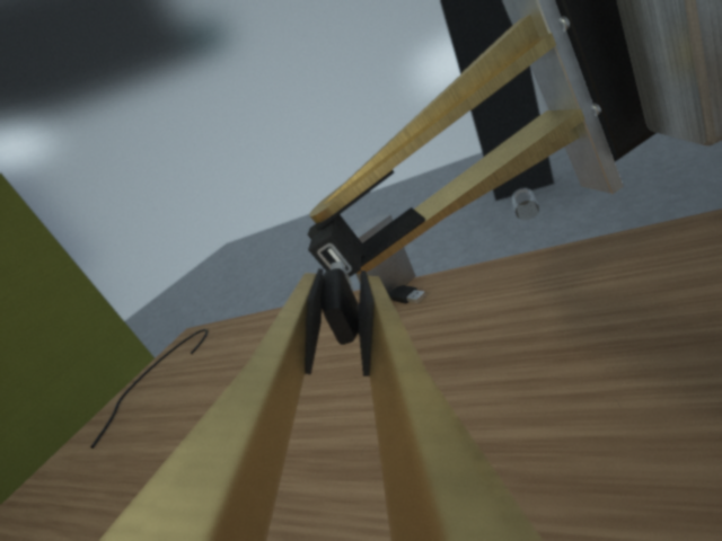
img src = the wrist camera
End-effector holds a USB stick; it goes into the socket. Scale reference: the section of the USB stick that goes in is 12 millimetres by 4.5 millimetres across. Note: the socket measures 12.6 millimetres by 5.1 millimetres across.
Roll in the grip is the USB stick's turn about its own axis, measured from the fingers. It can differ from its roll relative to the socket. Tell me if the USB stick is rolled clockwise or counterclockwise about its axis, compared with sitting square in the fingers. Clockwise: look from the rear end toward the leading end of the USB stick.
counterclockwise
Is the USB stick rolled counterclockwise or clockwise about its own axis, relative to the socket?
clockwise
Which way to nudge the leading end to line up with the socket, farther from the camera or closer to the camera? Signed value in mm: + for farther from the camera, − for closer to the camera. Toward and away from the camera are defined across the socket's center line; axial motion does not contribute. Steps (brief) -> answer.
Leading end at [342, 274], socket at [334, 260]
Gap along the axis ≈ 1.7 mm
Pushed straight in, it lands at [342, 272]
Its miss has a component of 10.7 px farther from the camera
Scale that way ≈ 2.24 px/mm
Offset = 10.7 / 2.24 = 4.8 mm
Answer: -4.8
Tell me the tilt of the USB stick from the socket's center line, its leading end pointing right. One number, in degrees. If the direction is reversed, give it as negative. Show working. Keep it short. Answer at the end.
Leading end at [342, 274]
30 mm back along its center line: [340, 319]
If it were straight, that would be at [337, 320]
The difference has a component of 2.1 px right
At about 3.15 px/mm, that's 2.1 / 3.15 = 0.7 mm
Its rear end leans asin(0.7 / 30) = 1° that way, so its leading end points left
Answer: -1
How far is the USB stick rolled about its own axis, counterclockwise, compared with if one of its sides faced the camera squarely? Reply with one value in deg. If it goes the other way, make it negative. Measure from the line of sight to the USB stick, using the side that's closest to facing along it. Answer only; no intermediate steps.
25
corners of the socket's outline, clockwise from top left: [319, 252], [330, 245], [349, 269], [339, 275]
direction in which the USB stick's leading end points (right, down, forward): [-0.01, -0.46, 0.89]
